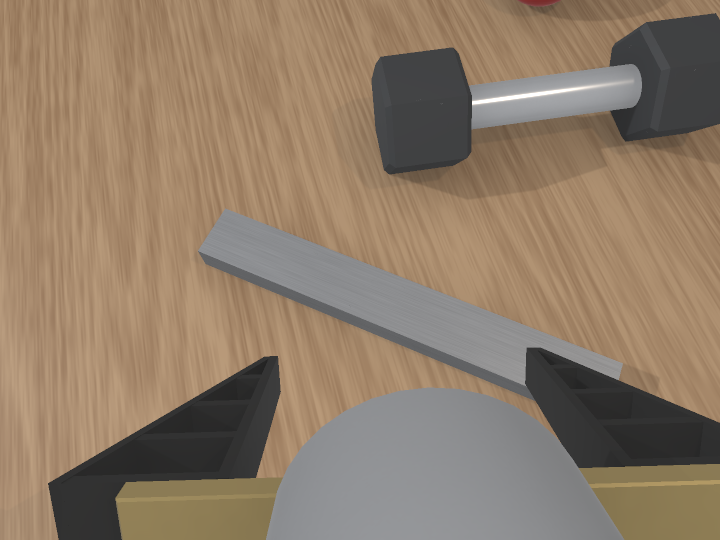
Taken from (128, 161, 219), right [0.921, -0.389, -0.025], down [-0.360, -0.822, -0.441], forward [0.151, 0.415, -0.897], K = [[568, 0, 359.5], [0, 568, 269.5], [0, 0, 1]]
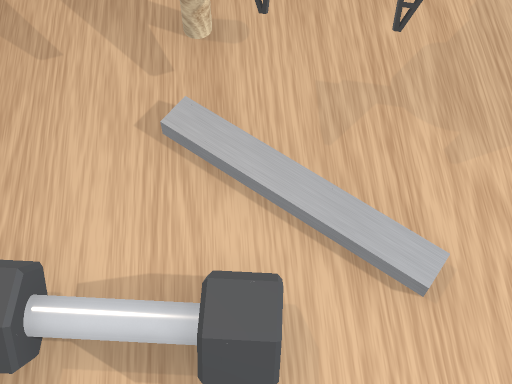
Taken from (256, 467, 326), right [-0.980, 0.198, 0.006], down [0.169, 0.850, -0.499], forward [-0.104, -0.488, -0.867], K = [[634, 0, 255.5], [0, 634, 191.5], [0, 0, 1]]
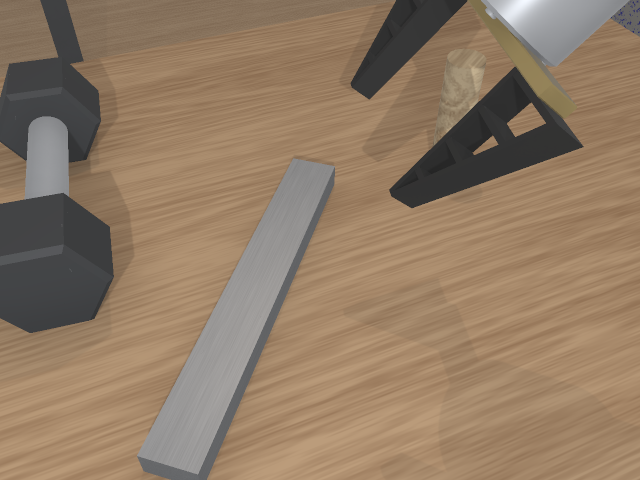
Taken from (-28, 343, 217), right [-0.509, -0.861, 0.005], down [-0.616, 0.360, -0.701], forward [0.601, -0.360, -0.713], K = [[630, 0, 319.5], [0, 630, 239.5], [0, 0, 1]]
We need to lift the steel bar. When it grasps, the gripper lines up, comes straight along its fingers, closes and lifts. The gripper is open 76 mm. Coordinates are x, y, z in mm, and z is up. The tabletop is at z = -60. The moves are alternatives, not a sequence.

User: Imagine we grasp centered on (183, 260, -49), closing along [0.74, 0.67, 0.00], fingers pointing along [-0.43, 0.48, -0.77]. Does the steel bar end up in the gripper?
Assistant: Yes

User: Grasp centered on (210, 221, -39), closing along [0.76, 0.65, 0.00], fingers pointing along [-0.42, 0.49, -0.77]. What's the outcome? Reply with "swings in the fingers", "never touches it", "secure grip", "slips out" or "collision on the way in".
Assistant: never touches it

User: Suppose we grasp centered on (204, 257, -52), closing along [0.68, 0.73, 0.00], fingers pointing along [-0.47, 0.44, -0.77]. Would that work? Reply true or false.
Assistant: true

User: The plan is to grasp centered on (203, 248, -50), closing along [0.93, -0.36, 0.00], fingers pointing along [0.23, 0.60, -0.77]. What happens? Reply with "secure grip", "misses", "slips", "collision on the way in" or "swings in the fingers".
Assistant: collision on the way in

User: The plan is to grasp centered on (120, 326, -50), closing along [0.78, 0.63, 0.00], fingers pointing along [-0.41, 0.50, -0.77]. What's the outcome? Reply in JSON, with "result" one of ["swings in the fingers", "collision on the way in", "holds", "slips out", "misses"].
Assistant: {"result": "swings in the fingers"}

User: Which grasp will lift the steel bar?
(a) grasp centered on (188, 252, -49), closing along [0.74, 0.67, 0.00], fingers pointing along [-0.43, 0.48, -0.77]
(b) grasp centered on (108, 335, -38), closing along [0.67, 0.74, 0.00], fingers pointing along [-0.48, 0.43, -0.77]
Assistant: (a)

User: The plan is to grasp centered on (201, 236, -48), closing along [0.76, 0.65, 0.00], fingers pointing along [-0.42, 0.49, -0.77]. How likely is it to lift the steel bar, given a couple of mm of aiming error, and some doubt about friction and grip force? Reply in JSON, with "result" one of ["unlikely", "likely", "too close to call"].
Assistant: {"result": "too close to call"}
